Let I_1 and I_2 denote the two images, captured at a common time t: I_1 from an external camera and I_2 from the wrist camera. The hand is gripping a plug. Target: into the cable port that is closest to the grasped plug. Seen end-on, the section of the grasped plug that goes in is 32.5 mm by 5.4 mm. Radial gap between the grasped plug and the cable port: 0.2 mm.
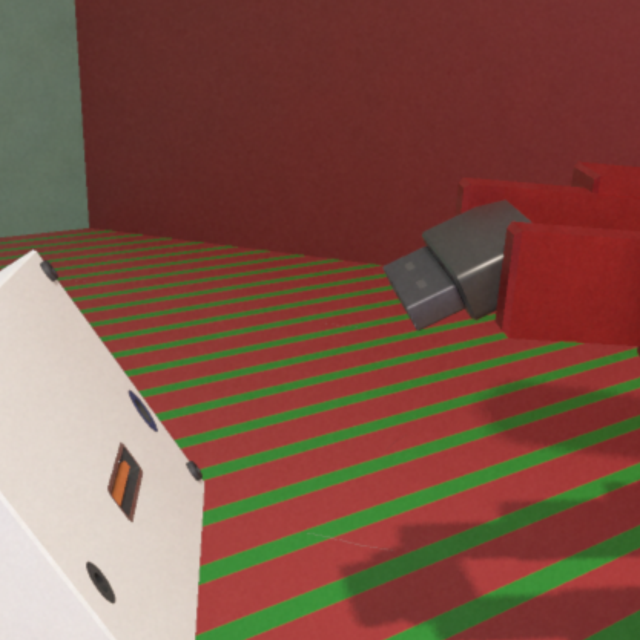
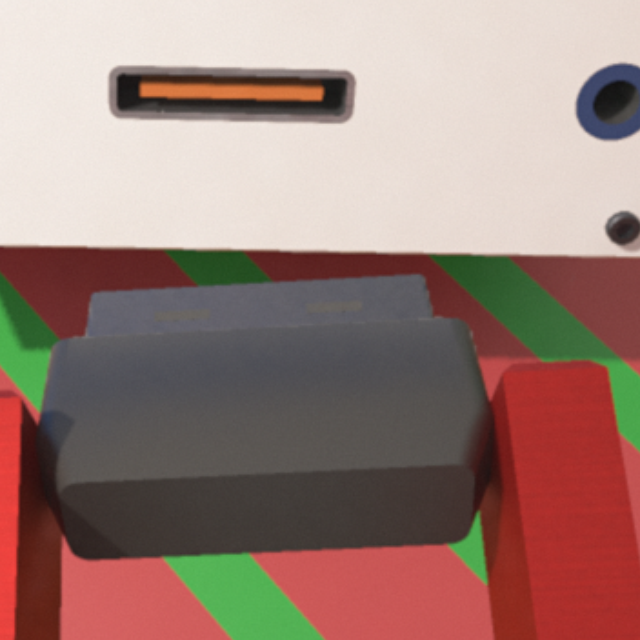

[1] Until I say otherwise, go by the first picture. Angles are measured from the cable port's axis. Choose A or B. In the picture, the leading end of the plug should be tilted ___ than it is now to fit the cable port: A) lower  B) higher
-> A

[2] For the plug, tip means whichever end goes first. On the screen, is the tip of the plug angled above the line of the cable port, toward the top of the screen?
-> Yes

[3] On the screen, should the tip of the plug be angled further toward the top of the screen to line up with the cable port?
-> No

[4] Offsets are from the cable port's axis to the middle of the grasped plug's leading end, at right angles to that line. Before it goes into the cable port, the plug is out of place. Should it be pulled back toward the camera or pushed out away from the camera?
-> Pulled back

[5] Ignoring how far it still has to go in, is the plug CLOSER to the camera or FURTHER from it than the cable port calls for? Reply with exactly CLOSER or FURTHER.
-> FURTHER

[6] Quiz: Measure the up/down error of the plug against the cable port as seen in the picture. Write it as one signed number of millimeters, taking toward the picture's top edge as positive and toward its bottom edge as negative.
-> +1.0 mm
